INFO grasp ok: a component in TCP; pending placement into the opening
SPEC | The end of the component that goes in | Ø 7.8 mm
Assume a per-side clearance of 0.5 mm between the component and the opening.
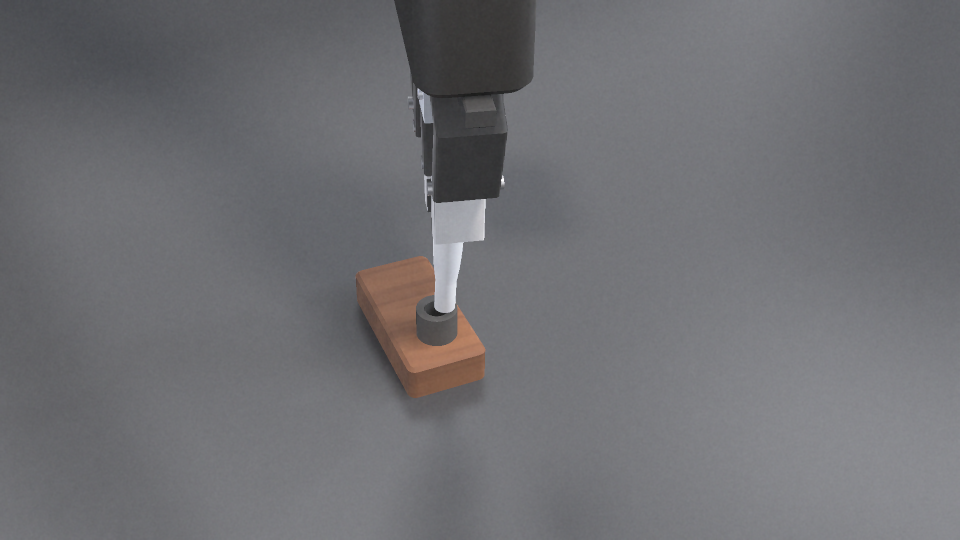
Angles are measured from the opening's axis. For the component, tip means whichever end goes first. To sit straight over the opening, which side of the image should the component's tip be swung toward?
Right
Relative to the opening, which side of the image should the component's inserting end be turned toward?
Right
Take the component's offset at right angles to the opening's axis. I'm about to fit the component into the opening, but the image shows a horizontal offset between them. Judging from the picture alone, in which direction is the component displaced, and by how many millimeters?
Right, 2.9 mm.
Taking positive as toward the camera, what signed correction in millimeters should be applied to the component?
-2.1 mm
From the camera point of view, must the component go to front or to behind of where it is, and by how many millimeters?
To behind, 2.1 mm
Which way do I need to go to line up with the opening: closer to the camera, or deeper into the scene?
Deeper into the scene.
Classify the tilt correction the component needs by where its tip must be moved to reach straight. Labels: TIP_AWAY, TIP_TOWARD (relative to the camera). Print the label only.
TIP_AWAY
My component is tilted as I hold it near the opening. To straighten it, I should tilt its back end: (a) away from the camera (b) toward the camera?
b
